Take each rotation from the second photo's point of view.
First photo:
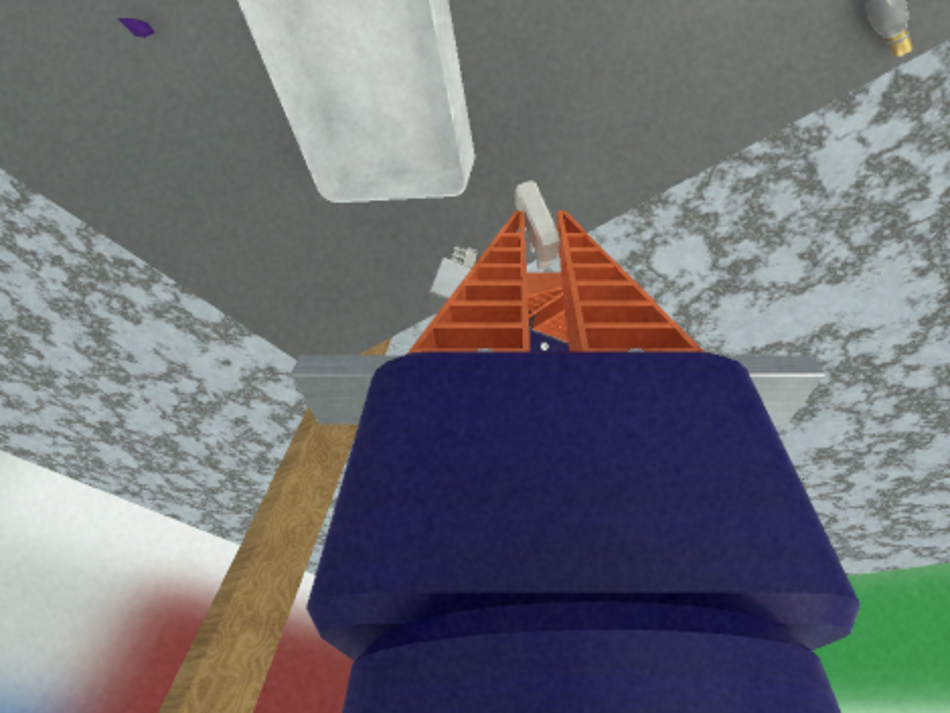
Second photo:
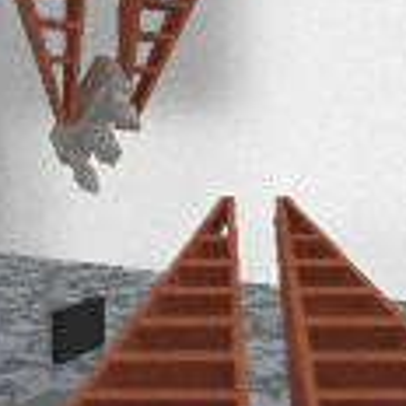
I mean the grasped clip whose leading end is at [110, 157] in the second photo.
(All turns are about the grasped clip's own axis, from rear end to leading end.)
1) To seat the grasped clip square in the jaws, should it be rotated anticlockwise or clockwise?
Anticlockwise
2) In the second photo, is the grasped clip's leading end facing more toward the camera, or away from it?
Toward
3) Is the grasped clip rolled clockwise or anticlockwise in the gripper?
Clockwise
